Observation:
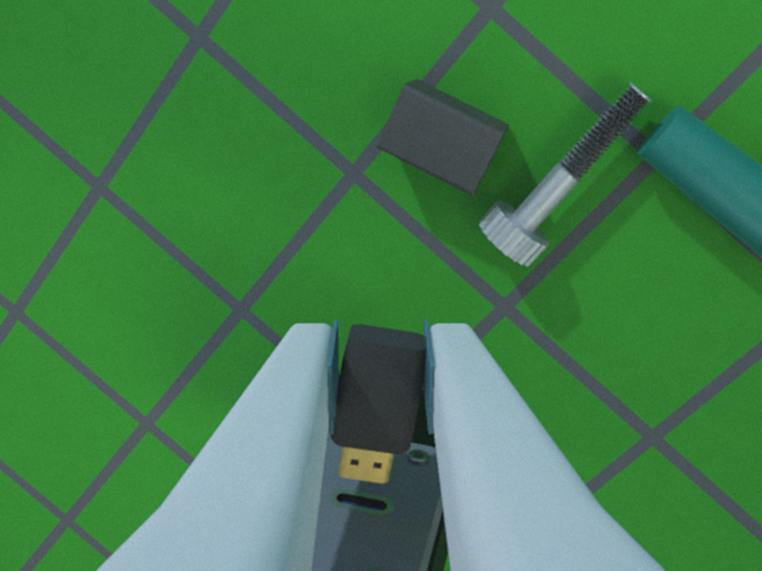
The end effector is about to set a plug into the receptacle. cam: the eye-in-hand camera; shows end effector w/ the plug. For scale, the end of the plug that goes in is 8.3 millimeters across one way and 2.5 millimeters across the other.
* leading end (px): (363, 477)
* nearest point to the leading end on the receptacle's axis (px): (364, 470)
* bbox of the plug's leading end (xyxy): [337, 470, 388, 484]
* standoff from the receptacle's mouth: 0.62 cm
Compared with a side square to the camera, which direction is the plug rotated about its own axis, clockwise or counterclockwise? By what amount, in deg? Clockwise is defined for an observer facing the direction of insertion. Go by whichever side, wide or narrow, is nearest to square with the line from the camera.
counterclockwise, 5°
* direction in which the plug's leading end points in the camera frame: [-0.16, 0.93, 0.33]
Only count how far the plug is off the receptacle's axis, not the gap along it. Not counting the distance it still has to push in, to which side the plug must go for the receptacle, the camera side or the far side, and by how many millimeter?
To the far side, 2.1 mm.
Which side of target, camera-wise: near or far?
Near.
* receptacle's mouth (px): (361, 501)
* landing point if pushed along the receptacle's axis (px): (360, 509)
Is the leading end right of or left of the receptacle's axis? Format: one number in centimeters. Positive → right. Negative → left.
-0.01
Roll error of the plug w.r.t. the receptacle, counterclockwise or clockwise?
counterclockwise
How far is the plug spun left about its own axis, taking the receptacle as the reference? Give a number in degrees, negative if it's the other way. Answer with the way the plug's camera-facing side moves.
-13
